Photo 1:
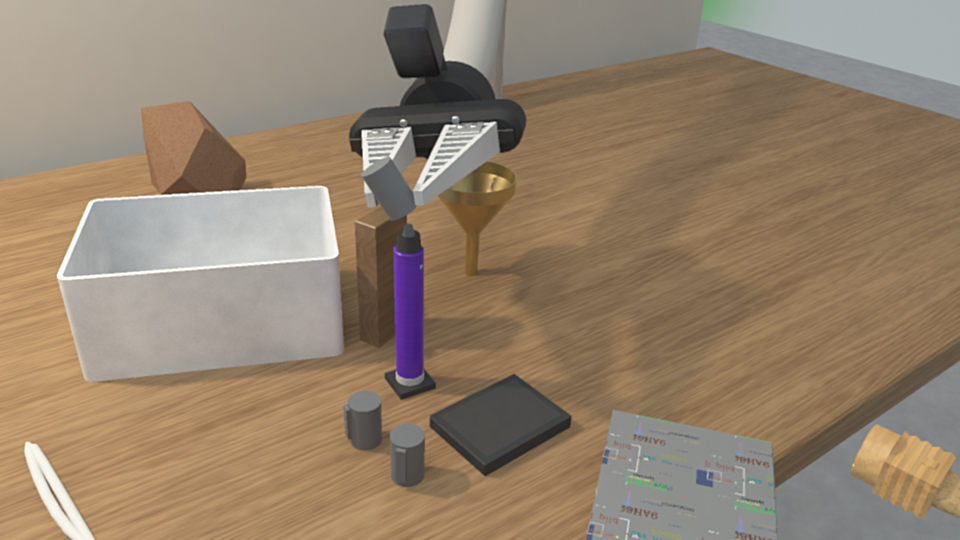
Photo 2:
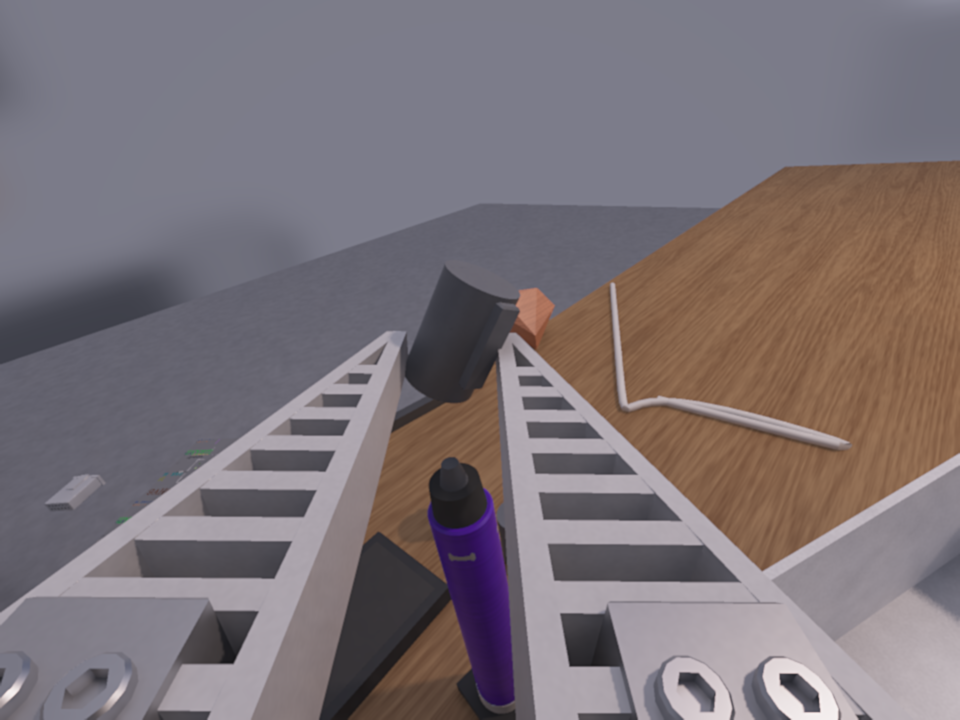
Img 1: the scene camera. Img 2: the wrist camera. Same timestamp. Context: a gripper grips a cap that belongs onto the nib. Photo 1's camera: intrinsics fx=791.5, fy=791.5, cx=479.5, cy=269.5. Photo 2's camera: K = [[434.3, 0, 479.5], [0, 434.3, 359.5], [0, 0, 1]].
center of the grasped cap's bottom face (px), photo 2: (438, 381)
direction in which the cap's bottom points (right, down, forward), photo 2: [-0.39, 0.82, 0.41]
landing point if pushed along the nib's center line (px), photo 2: (448, 428)
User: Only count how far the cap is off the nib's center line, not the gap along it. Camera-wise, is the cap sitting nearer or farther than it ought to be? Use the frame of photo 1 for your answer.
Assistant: nearer
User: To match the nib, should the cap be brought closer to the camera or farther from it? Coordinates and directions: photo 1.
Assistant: Farther
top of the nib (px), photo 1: (408, 225)
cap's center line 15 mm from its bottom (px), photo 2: (460, 330)
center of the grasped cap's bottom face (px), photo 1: (404, 210)
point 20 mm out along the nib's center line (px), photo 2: (433, 395)
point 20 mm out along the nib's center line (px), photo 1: (408, 192)
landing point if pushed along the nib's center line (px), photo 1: (404, 235)
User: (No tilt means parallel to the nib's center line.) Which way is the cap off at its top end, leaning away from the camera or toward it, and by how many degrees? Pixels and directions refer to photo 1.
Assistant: Away from the camera, 6°
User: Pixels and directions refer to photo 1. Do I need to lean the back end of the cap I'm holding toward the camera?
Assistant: Yes.
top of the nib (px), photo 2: (449, 462)
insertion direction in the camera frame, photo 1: [-0.04, 0.87, 0.50]
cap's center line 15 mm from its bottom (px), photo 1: (389, 188)
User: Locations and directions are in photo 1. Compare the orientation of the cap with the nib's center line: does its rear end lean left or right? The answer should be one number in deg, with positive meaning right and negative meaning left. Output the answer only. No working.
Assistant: -31
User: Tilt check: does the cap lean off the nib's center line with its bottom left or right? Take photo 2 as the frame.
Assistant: left
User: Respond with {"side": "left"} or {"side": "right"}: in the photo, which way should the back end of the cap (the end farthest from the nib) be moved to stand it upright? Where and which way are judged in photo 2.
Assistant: {"side": "left"}
